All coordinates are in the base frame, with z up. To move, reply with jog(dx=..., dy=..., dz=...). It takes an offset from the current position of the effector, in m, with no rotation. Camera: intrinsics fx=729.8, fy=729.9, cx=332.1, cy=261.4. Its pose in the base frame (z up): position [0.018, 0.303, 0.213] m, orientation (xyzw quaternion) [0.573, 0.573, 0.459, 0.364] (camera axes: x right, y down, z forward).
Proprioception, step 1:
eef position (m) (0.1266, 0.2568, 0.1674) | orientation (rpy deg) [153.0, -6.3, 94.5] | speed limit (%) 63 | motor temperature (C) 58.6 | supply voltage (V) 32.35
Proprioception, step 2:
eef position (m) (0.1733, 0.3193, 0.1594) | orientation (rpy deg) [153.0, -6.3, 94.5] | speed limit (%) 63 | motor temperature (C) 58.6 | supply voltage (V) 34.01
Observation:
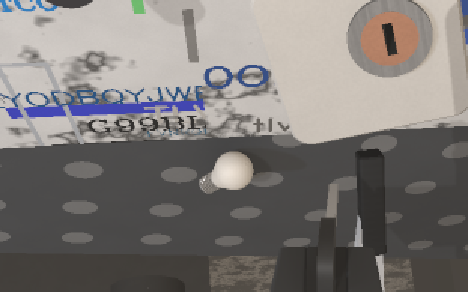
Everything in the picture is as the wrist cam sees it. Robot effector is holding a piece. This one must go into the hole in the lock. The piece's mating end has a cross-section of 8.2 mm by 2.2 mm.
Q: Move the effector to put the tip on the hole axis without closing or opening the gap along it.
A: jog(dx=-0.0351, dy=0.0128, dz=-0.0159)
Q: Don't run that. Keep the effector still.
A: jog(dx=0.0000, dy=0.0000, dz=0.0000)
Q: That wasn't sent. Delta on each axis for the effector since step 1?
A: (0.0467, 0.0625, -0.0080)
